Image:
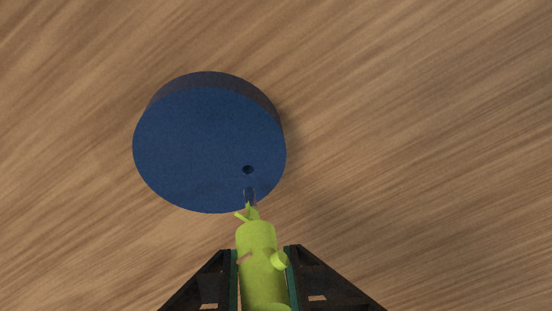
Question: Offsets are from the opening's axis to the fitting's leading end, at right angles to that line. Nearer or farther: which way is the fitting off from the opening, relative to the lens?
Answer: Farther
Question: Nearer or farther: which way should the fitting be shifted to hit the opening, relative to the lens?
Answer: Nearer
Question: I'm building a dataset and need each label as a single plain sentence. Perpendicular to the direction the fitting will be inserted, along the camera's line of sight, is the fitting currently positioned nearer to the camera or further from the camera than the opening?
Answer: It is positioned further from the camera.
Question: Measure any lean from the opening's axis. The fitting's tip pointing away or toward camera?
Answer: toward
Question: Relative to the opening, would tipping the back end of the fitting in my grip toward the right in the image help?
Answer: No
